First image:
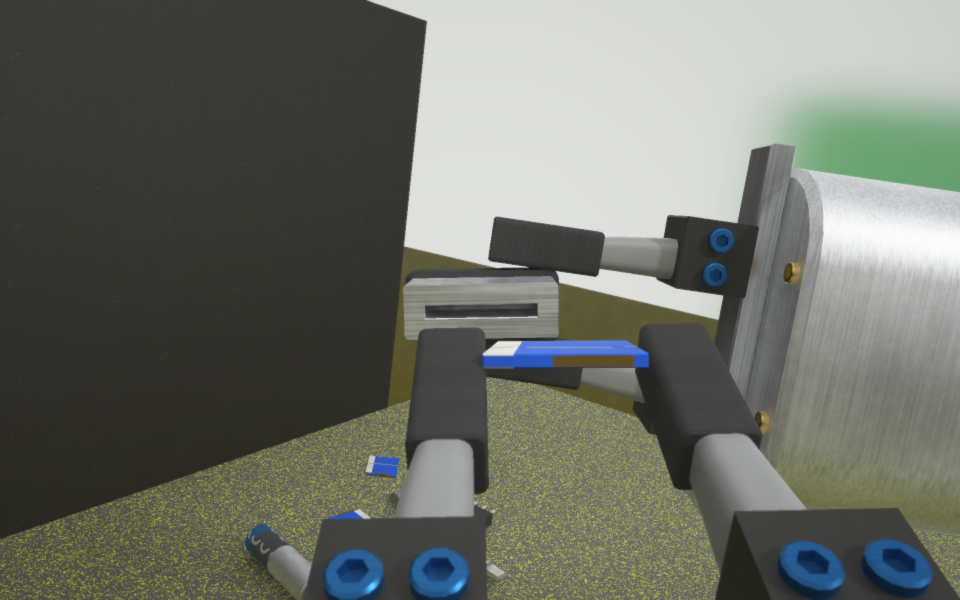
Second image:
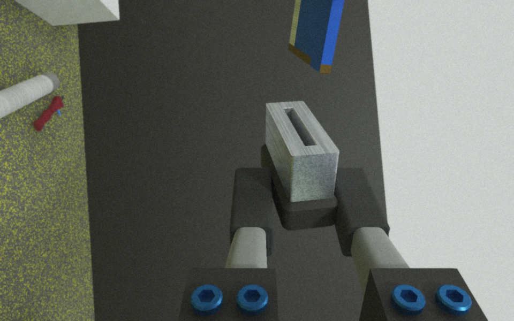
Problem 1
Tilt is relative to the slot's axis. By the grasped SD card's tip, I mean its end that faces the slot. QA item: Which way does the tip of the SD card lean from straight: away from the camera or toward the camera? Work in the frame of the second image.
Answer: The tip leans 6° toward the camera.

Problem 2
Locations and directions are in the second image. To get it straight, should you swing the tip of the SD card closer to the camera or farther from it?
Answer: farther

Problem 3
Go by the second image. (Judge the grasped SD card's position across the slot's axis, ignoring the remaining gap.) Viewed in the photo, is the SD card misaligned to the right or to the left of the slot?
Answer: Right

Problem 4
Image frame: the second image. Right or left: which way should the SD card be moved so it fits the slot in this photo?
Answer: left

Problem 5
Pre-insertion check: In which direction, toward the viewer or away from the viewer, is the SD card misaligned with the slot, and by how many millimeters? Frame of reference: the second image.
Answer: Toward the viewer, 16 mm

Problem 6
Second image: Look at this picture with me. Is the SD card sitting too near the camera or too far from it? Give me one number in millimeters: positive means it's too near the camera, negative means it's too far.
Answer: +16 mm

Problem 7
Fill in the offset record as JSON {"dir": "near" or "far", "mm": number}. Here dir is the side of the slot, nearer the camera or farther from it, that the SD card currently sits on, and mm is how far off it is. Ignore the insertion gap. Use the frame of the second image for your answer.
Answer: {"dir": "near", "mm": 16}

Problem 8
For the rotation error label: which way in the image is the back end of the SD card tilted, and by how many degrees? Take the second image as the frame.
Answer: Right, 6°

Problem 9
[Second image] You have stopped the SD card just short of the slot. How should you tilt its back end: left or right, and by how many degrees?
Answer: Left, 6°

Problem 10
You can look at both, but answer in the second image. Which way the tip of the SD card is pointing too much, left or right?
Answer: It points too much to the left.
